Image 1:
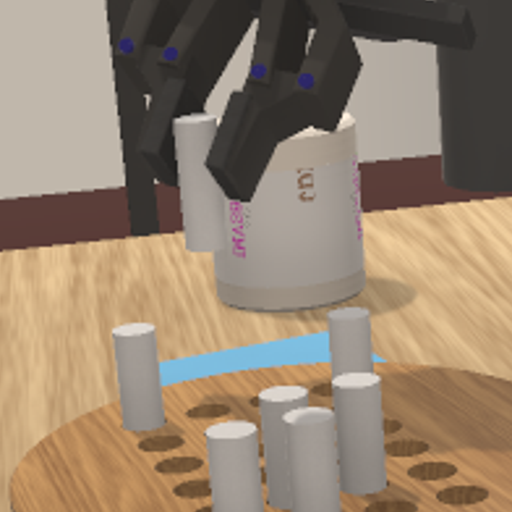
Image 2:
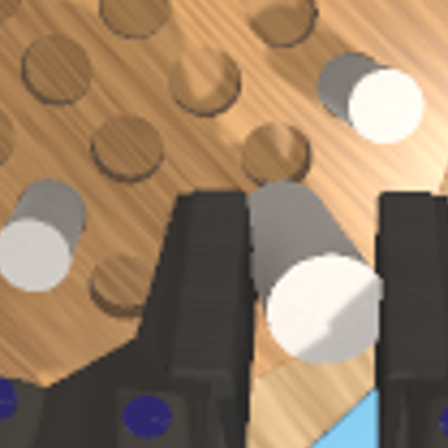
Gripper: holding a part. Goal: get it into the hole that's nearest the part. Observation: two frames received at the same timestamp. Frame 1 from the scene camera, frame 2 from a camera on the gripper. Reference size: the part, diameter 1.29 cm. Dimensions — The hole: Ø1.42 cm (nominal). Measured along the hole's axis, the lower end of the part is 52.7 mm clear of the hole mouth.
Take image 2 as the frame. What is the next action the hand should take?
Shift the part 5 mm to the right. Then slide it straight in.
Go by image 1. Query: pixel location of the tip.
[207, 246]
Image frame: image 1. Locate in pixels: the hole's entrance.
[208, 411]
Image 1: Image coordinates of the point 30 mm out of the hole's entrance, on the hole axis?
[199, 318]
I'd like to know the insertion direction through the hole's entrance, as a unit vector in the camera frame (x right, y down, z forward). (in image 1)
[0.07, 0.94, 0.33]
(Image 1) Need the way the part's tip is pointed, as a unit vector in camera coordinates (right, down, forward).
[0.07, 0.94, 0.33]
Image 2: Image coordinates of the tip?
[283, 223]
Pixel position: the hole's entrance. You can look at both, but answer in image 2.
[276, 156]
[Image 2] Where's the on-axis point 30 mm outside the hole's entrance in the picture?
[297, 189]
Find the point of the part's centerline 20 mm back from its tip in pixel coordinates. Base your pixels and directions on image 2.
[303, 262]
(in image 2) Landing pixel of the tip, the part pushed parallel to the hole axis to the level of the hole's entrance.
[250, 156]
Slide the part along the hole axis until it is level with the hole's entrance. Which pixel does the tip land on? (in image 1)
[223, 412]
